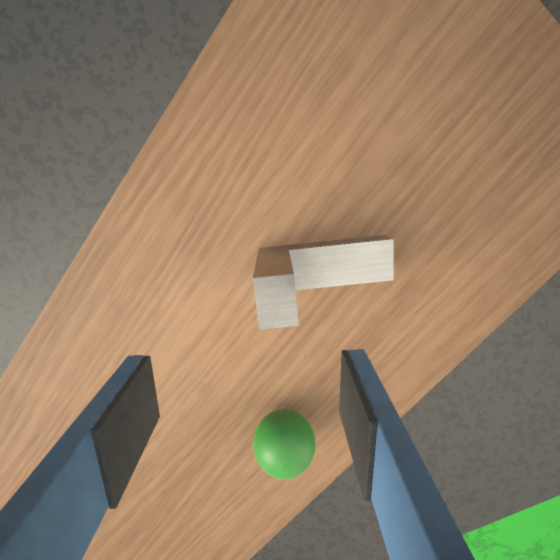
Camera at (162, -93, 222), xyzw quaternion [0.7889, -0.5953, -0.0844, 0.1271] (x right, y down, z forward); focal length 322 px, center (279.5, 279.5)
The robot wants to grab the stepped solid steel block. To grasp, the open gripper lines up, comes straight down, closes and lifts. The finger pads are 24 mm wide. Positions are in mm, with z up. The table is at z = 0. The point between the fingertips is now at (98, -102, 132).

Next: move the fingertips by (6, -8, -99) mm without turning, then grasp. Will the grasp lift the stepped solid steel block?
Yes

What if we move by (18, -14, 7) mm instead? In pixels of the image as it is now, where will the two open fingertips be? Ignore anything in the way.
(204, 361) and (407, 356)

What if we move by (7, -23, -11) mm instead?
(235, 364) and (401, 359)
